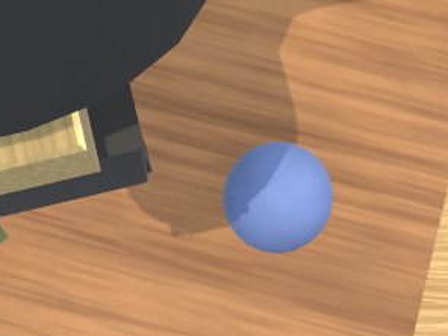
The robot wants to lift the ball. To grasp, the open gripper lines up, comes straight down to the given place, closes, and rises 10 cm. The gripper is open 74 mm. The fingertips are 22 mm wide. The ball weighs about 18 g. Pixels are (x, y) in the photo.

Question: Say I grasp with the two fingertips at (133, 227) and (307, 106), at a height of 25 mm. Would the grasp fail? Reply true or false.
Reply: true
